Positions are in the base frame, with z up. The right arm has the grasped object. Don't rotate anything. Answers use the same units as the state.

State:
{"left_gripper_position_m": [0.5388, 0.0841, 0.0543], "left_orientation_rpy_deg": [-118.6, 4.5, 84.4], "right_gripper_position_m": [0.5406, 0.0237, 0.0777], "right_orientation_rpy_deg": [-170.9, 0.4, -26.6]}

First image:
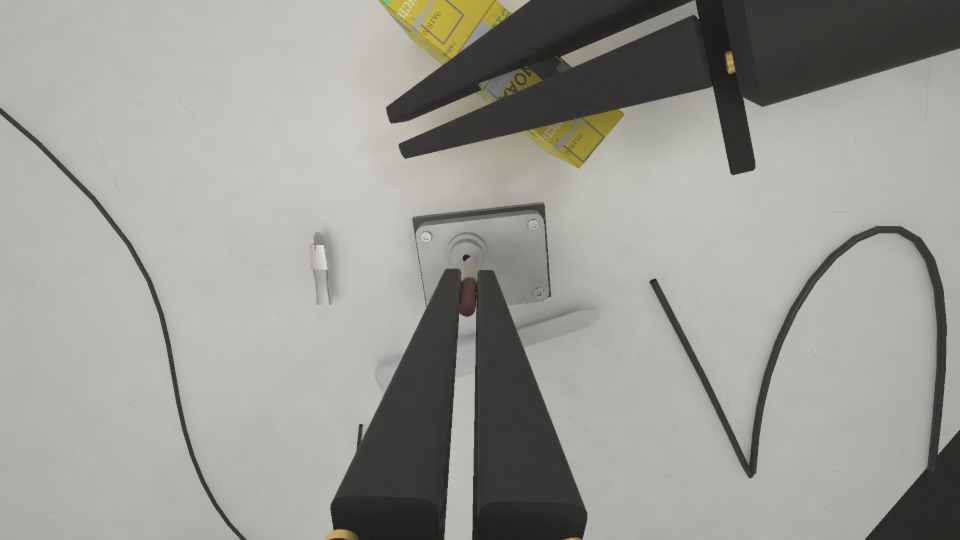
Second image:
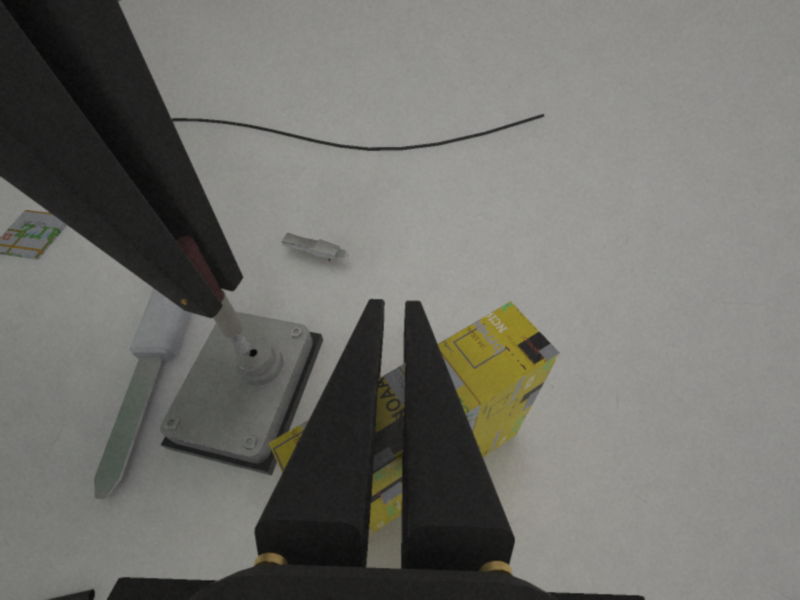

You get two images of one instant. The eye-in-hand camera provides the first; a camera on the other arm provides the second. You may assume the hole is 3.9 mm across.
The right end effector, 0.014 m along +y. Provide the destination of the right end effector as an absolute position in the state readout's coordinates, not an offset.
[0.5406, 0.0377, 0.0777]
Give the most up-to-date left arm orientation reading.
[-118.6, 4.5, 84.4]
